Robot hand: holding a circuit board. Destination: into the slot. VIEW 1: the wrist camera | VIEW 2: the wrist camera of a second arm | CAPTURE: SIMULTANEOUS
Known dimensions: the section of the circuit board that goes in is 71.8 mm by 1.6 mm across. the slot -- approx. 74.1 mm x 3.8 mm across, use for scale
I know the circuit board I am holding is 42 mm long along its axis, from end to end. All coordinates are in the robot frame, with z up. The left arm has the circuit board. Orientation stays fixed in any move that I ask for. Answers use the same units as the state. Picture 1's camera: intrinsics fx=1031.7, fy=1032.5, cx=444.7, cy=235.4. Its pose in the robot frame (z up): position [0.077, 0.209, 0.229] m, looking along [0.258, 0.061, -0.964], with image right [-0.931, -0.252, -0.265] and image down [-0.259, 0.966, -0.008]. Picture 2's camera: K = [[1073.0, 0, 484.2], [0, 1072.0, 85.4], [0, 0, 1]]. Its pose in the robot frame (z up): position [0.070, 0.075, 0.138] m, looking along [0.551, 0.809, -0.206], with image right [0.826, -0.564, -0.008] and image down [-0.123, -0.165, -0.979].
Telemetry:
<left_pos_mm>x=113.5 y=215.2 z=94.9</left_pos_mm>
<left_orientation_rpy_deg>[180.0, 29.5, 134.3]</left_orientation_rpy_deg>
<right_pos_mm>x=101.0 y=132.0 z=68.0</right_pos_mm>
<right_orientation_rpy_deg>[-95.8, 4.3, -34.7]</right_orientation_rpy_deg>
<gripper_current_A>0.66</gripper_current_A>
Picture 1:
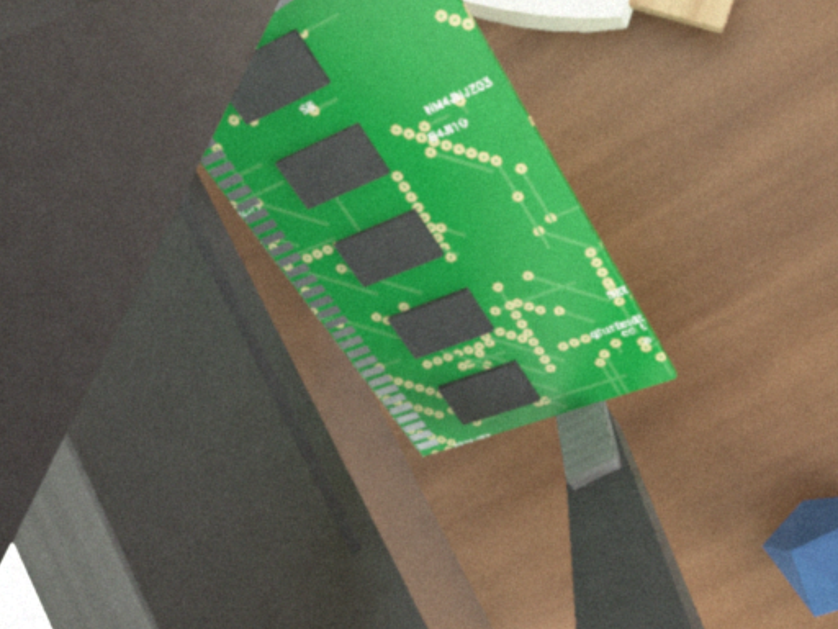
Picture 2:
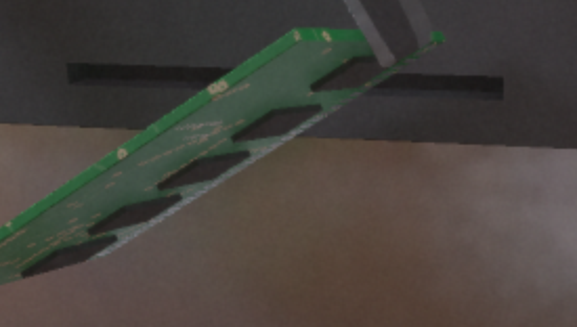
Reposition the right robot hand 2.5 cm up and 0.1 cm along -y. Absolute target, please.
x=101.0 y=131.0 z=93.0
